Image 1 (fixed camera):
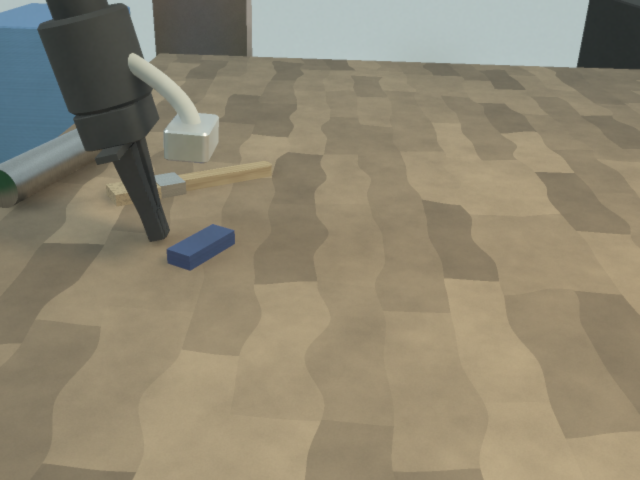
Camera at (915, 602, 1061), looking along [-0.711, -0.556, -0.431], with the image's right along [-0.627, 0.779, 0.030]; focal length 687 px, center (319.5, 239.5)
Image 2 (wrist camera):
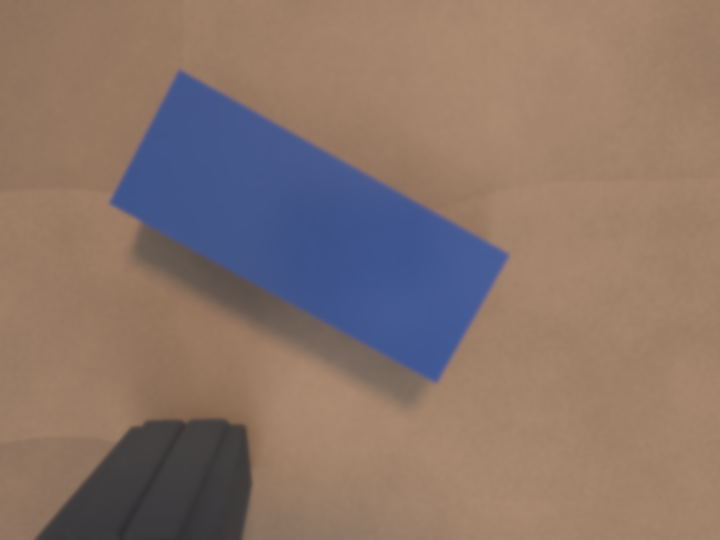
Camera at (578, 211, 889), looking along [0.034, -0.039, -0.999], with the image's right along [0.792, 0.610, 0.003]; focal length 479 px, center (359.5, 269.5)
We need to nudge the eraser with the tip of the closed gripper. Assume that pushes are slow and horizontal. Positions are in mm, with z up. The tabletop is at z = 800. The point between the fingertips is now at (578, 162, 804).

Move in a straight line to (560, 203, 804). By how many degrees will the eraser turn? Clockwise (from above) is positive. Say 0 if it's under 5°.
27

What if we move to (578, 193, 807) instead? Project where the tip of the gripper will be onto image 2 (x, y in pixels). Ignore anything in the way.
(293, 325)

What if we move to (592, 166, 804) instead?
(268, 486)
